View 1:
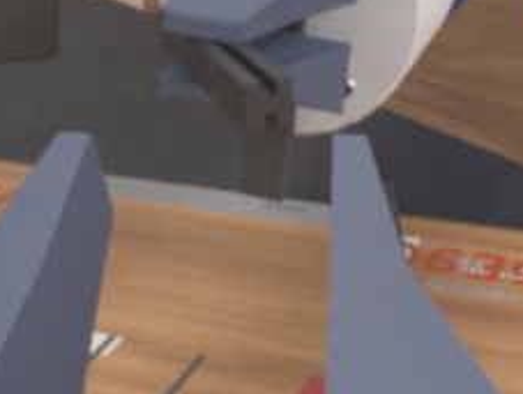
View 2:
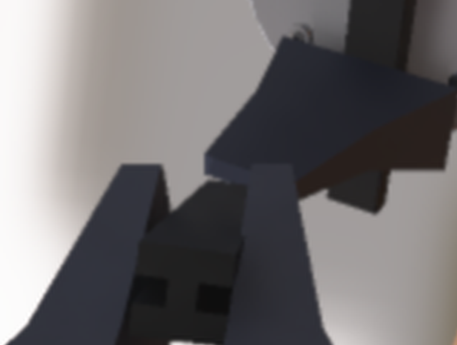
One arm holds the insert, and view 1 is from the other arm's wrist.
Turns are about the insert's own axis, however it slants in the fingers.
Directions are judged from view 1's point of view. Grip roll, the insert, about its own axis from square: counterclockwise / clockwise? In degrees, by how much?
counterclockwise, 7.9°
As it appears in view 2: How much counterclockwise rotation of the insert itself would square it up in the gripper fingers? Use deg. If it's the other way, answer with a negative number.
7.9
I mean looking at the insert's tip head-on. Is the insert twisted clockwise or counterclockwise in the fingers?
counterclockwise
